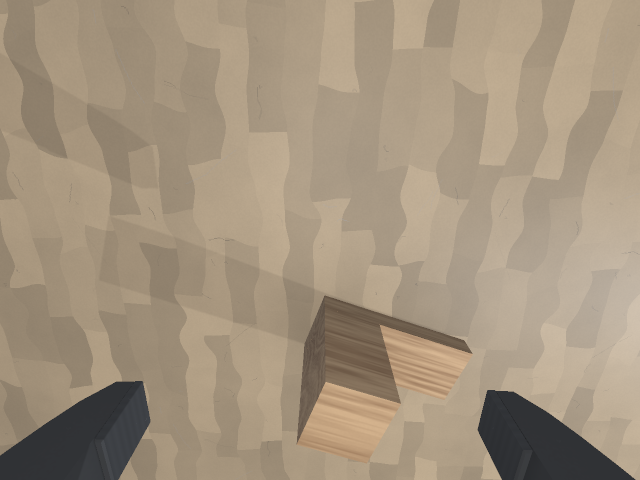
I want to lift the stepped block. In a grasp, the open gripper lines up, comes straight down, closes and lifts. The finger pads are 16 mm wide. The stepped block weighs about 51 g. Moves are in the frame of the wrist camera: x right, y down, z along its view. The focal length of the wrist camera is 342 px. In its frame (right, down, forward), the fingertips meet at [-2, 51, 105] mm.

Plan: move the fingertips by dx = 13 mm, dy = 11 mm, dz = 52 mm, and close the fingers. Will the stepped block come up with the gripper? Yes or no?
Yes

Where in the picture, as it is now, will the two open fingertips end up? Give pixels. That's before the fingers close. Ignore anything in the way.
[233, 371] and [456, 376]
